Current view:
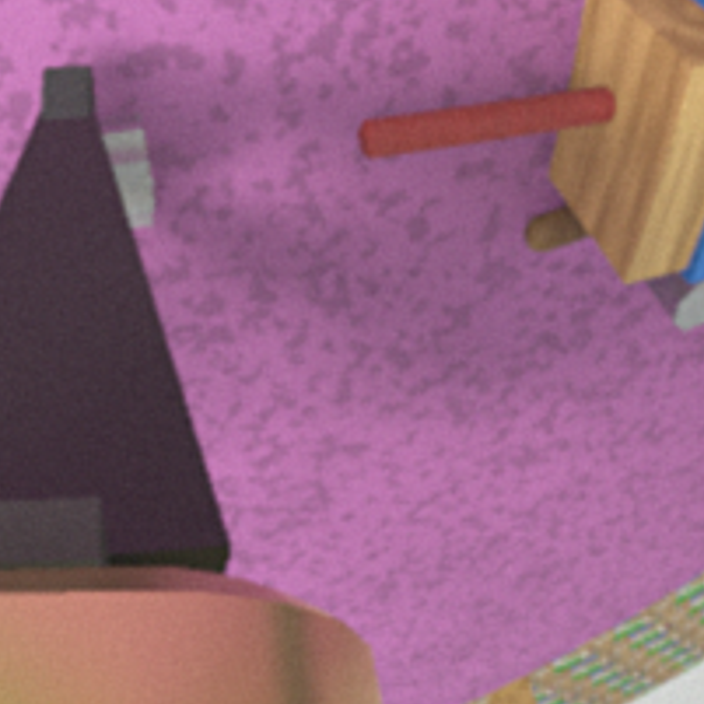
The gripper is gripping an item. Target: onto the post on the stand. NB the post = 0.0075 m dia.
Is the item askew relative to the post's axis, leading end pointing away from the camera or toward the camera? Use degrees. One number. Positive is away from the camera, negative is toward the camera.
0
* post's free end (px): (362, 140)
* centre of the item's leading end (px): (145, 168)
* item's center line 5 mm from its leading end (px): (118, 172)
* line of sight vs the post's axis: 72°
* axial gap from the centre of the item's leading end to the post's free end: 40.6 mm
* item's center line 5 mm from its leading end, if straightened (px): (118, 172)
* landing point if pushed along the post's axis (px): (362, 139)
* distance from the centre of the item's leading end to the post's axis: 0.0 mm
